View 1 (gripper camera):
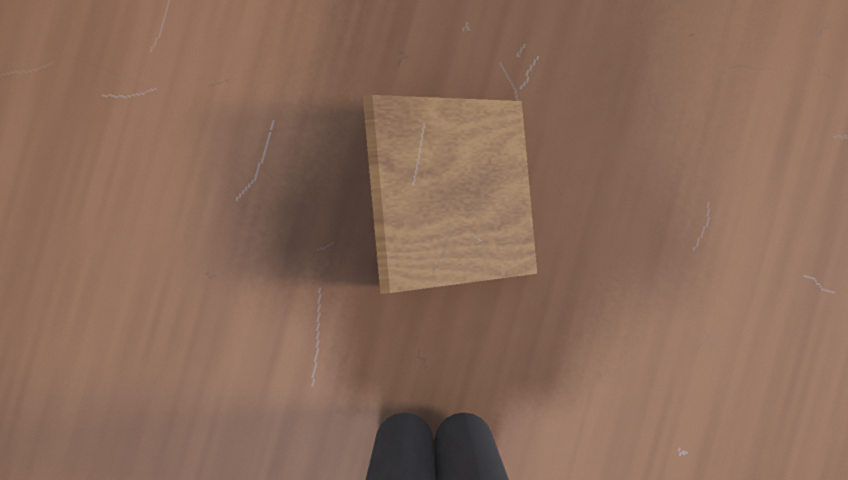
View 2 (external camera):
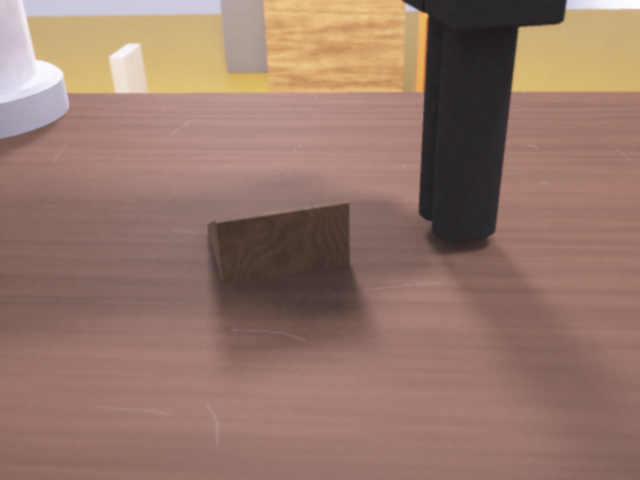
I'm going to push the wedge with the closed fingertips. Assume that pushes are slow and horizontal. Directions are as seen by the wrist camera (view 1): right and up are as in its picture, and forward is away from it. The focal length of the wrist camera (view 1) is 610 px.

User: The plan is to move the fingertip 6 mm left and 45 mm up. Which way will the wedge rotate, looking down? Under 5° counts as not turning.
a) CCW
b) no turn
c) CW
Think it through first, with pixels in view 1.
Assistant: The push goes from [434, 457] to [407, 264].
In view 1, it goes mostly up.
The center of mass is at [435, 194].
The push's line passes left of the center of mass.
Pushing up, left of the center of mass, turns it clockwise.
Answer: c
